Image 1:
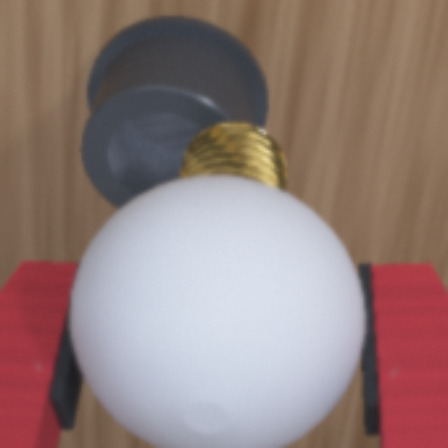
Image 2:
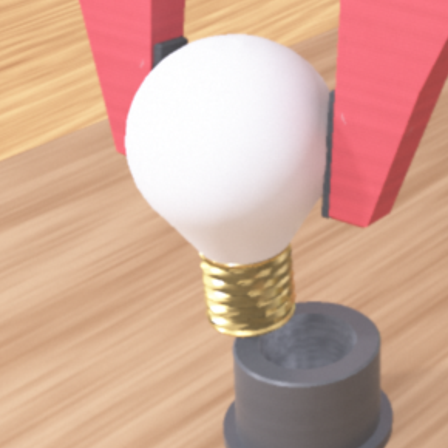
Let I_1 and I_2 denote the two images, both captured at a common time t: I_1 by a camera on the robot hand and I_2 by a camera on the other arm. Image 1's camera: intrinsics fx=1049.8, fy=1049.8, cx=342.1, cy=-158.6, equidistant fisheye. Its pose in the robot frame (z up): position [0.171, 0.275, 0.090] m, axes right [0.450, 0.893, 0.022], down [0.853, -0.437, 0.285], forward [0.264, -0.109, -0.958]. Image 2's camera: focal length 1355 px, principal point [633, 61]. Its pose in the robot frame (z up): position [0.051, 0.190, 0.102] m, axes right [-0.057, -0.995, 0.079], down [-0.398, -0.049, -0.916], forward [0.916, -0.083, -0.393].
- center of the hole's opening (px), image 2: [307, 340]
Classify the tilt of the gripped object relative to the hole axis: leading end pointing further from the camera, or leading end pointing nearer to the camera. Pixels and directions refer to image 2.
further
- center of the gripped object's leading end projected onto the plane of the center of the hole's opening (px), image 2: [252, 325]
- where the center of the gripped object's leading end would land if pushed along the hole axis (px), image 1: [236, 155]
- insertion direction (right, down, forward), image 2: [-0.08, 0.92, 0.39]
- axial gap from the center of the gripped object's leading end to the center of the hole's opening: 2.4 mm
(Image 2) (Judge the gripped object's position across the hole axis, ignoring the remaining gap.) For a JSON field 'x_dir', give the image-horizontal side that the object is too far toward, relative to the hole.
left
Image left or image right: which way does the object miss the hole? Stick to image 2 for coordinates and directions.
Image left
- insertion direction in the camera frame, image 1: [-0.02, -0.28, 0.96]
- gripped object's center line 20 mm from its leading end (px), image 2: [242, 205]
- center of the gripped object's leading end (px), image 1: [235, 165]
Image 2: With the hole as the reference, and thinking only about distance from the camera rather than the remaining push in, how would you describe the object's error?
Further from the camera than the target
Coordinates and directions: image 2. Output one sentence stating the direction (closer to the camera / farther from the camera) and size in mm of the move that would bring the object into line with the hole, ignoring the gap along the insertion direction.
Move it 5.2 mm closer to the camera.
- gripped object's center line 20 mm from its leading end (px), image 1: [224, 253]
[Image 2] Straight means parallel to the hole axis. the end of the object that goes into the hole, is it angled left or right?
right
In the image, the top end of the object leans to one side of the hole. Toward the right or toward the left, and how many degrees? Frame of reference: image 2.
Toward the left, 2°
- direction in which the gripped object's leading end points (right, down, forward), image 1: [-0.03, -0.23, 0.97]
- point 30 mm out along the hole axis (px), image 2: [304, 172]
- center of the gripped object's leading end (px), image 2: [252, 312]
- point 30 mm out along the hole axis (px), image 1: [130, 308]
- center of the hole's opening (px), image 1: [163, 160]
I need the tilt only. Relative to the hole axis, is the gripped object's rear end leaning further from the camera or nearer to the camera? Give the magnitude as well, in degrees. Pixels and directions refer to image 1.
3° nearer
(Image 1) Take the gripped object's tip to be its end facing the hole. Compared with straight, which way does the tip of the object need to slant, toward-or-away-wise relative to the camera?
Toward the camera
